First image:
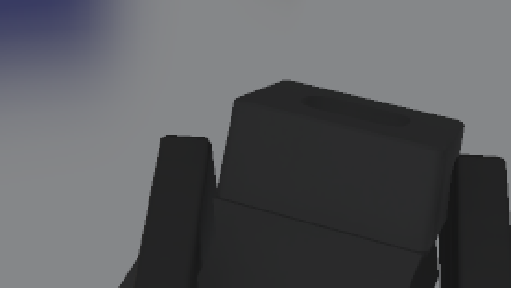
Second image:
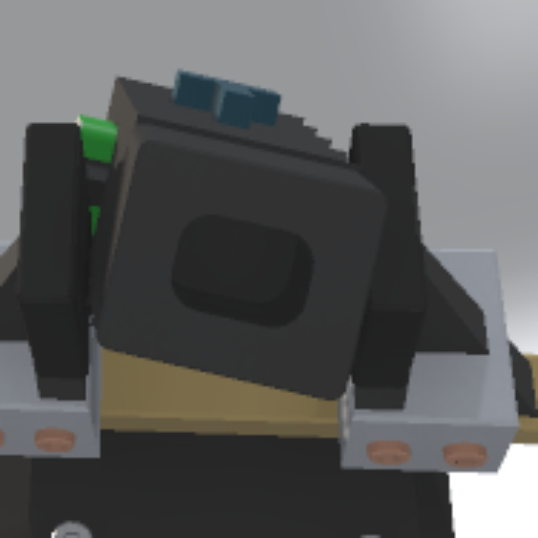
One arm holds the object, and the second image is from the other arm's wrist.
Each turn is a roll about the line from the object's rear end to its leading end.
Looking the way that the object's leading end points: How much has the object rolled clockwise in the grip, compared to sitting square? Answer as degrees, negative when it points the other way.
-14
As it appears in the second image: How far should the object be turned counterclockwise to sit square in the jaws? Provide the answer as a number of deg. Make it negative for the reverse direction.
+14
